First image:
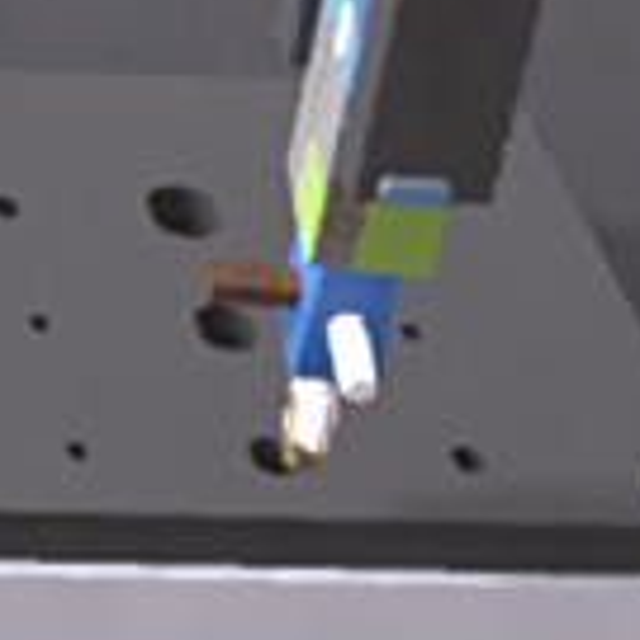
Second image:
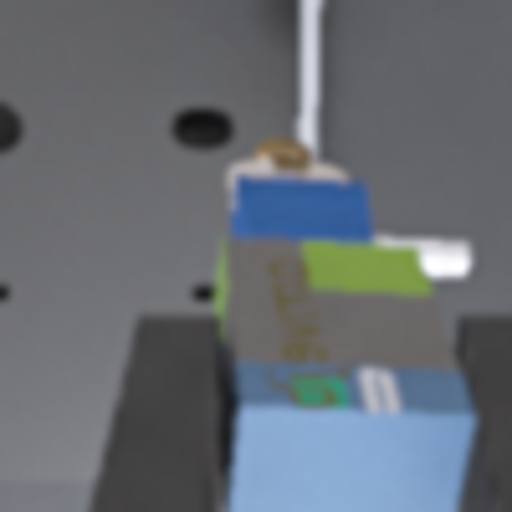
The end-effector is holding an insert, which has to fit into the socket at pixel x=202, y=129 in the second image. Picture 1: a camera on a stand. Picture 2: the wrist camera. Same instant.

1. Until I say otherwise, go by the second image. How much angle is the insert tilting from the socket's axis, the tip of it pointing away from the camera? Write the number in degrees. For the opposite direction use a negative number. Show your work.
Tip at (283, 155)
50 mm back along its center line: (335, 410)
If it were straight, that would be at (288, 411)
The difference has a component of 2.5 px toward the camera
At about 9.9 px/mm, that's 2.5 / 9.9 = 0.3 mm
Its rear end leans asin(0.3 / 50) = 0° that way
So: 0

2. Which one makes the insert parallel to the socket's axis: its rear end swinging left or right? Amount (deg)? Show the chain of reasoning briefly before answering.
Tip at (283, 155)
50 mm back along its center line: (335, 410)
If it were straight, that would be at (288, 411)
The difference has a component of 46.9 px right
At about 11.99 px/mm, that's 46.9 / 11.99 = 3.9 mm
Its rear end leans asin(3.9 / 50) = 4° that way, so its tip points left
So: 4° left

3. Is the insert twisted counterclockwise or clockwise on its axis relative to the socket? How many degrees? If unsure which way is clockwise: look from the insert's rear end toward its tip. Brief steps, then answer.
Across its tip, its midline runs from (254, 154) to (312, 157)
Matched to the socket, that would run from (254, 156) to (312, 155)
So it's rolled about 5° clockwise
So: 5° clockwise
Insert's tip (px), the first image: (301, 452)
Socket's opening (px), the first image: (273, 455)
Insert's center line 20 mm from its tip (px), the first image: (336, 307)
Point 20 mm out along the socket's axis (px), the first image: (302, 306)
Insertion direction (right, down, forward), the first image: [-0.04, 0.86, 0.51]
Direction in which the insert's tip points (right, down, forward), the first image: [-0.04, 0.81, 0.58]
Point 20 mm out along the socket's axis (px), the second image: (195, 208)
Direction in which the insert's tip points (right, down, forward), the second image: [-0.08, -0.54, 0.84]
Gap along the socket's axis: 7.1 mm
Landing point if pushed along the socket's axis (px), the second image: (283, 129)
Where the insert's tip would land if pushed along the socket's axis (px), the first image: (291, 505)

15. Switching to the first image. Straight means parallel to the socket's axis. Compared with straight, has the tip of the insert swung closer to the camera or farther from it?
farther

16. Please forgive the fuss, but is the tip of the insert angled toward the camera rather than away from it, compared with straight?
No
